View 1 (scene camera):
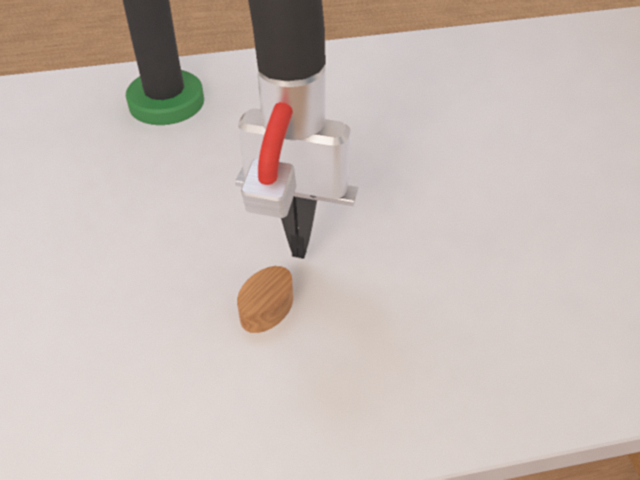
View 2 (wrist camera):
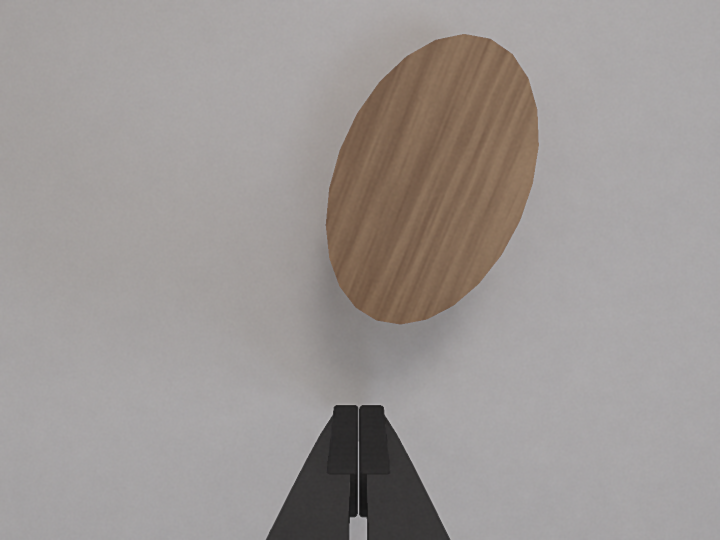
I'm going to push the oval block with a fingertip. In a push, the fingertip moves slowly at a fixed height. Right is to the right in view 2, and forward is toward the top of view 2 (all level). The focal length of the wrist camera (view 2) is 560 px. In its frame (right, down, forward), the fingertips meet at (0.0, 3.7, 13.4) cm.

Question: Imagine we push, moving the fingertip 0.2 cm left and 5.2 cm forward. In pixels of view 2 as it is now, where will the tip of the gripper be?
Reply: (348, 204)

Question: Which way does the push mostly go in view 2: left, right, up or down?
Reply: up

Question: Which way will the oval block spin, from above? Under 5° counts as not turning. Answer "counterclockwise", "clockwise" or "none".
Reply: clockwise
